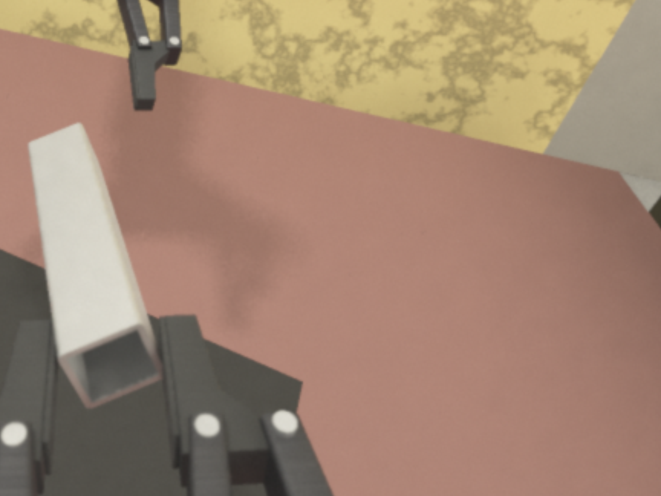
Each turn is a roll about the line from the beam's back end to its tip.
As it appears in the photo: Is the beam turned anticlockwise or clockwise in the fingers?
anticlockwise
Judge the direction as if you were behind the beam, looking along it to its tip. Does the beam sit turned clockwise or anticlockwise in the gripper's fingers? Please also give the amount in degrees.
anticlockwise, 18.1 deg
